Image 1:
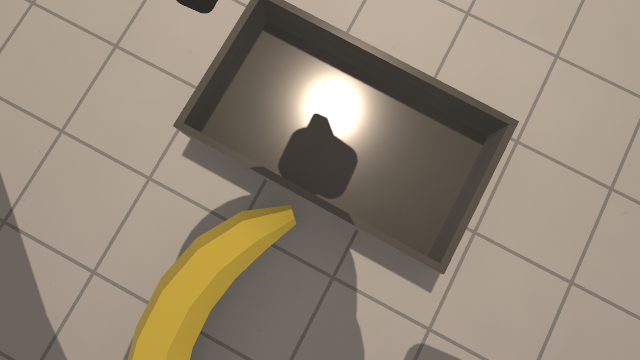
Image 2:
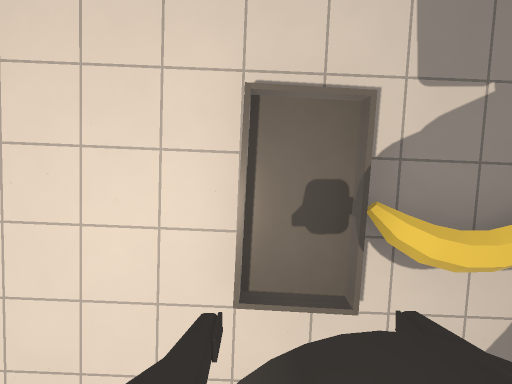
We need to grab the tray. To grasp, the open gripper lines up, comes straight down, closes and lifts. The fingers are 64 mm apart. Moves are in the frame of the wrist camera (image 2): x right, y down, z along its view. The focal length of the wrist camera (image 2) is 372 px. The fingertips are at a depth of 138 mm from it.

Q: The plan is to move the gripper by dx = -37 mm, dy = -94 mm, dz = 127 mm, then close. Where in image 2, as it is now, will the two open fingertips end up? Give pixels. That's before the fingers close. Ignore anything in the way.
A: [187, 127] and [276, 126]

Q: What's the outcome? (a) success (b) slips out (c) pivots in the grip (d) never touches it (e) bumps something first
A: a
